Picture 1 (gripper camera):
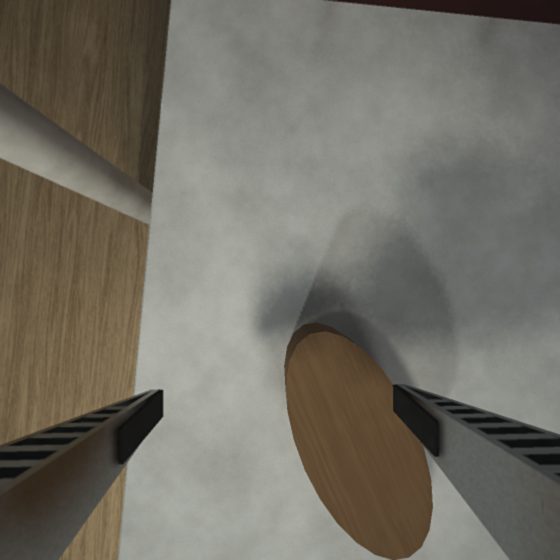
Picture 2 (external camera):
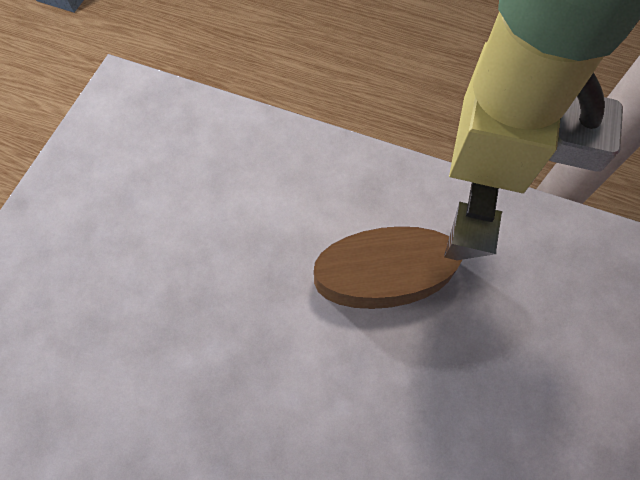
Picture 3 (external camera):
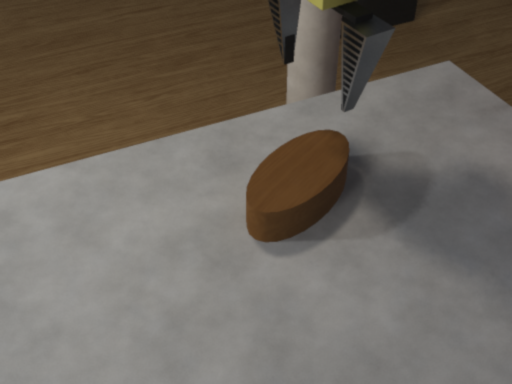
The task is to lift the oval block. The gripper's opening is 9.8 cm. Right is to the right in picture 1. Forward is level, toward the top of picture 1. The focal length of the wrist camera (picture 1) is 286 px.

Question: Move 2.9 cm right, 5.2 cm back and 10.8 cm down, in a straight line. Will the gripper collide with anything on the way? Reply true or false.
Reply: true

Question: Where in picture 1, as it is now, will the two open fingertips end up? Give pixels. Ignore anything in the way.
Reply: (252, 410) and (373, 407)

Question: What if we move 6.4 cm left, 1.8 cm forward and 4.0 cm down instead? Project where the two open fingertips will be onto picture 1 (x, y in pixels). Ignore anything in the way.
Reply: (77, 342) and (251, 338)

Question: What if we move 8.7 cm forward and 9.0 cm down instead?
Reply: (211, 234) and (343, 232)

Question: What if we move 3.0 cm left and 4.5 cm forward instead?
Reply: (94, 297) and (323, 293)

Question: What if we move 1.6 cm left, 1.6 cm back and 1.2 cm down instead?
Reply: (139, 425) and (347, 420)
